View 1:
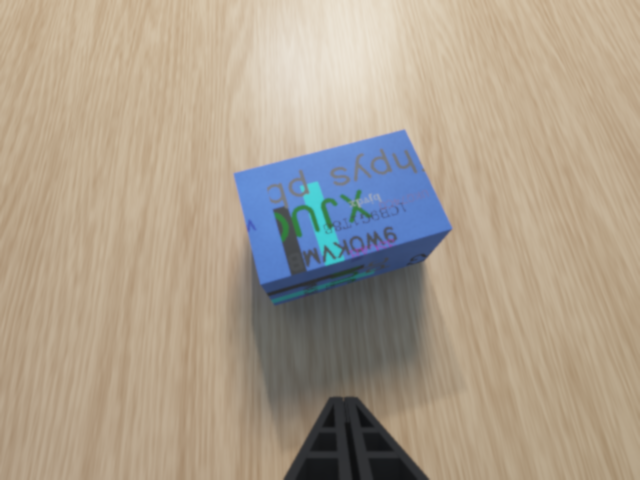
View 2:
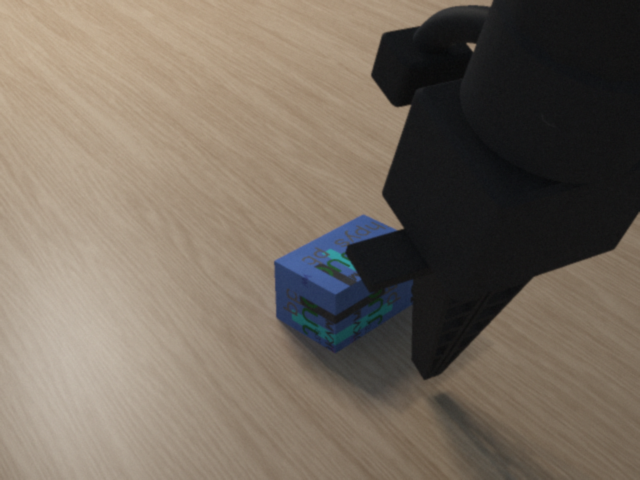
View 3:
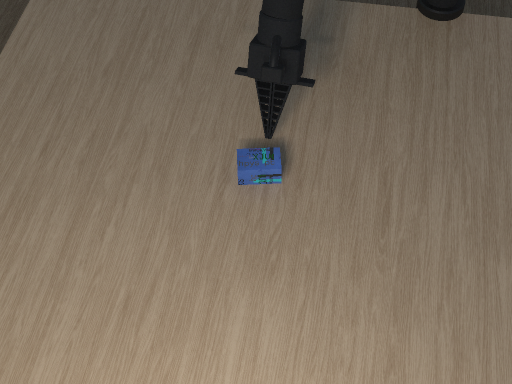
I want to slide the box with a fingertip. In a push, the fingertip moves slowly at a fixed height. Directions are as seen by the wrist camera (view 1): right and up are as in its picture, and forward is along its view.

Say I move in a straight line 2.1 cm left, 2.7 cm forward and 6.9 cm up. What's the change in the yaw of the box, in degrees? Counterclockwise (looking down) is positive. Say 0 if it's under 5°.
-40

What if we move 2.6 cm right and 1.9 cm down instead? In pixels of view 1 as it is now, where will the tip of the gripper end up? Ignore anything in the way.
(416, 467)

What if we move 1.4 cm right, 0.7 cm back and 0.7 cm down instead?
(387, 445)
